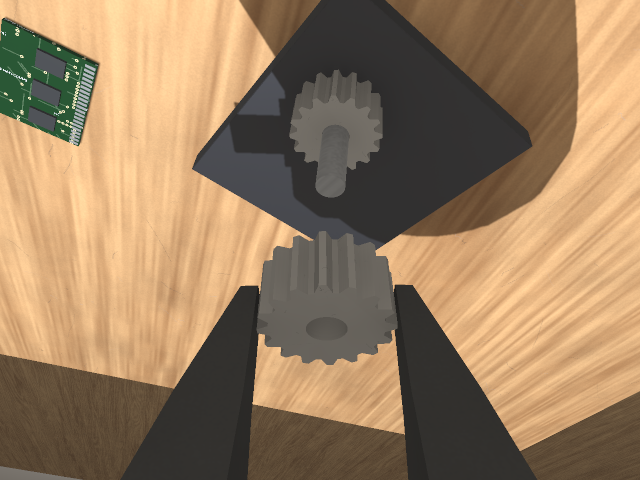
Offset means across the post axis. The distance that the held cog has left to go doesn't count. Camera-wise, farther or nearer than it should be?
Nearer

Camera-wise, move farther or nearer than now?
Farther

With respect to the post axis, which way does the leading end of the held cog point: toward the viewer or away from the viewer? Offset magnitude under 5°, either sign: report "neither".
neither

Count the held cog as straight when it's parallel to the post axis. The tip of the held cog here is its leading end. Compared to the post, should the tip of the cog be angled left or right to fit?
Right.

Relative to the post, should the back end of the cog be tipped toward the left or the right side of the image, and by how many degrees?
Toward the left side, 4 degrees
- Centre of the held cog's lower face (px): (326, 276)
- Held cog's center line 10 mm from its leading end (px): (326, 310)
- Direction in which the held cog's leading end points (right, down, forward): [0.00, -0.72, 0.69]
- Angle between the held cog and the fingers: 0°
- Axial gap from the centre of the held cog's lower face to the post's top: 38 mm
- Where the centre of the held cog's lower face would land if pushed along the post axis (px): (336, 171)
